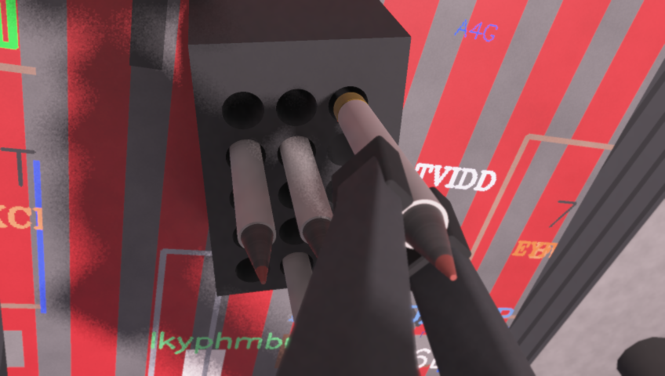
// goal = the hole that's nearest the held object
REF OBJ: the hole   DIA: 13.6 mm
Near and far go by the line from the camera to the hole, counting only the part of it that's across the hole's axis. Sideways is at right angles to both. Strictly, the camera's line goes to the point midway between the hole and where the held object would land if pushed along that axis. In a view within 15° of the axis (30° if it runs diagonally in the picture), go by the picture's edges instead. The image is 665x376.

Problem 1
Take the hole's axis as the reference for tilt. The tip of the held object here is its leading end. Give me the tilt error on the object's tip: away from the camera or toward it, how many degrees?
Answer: Away from the camera, 11°
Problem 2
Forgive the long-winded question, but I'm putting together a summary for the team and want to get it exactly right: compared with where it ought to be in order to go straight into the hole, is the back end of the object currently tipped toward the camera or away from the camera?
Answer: Toward
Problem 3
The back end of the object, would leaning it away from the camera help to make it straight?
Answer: Yes
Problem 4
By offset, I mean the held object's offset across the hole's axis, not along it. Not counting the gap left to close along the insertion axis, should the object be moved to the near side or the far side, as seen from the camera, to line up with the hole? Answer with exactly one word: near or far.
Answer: far
